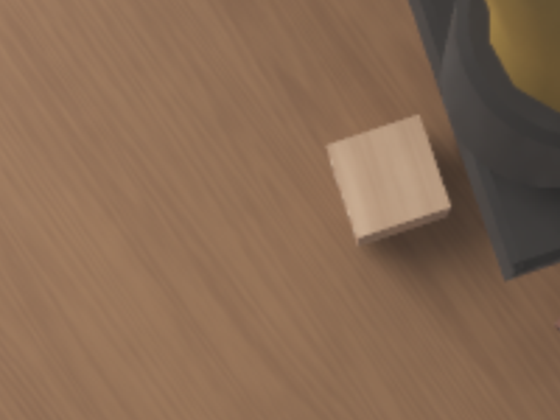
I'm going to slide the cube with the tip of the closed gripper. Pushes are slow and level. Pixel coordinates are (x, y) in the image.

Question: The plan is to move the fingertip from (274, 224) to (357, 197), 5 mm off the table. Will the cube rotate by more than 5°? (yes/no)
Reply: no
